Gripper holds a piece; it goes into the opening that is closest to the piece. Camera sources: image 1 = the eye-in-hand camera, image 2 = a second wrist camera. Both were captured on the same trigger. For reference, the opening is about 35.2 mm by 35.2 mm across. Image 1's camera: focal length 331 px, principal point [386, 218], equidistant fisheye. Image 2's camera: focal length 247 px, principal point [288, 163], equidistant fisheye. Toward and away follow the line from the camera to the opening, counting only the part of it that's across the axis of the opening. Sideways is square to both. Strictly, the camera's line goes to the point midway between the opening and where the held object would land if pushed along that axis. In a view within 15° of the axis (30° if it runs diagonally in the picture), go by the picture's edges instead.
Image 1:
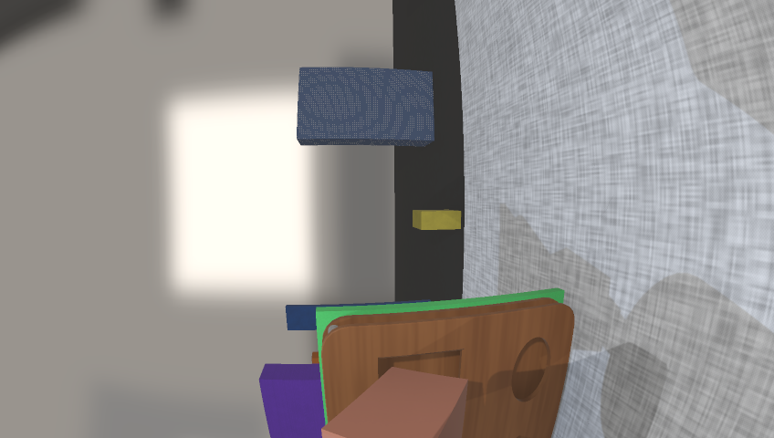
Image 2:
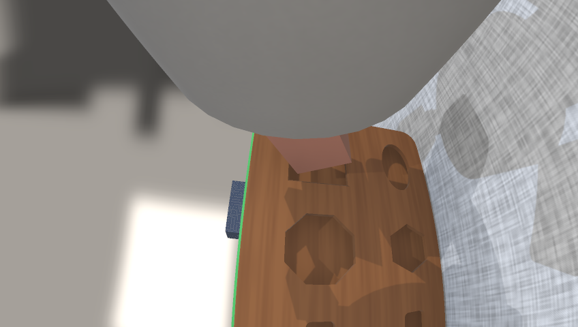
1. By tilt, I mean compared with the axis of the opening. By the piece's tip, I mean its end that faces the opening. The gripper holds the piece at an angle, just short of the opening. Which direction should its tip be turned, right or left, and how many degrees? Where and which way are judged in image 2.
Left, 32 degrees
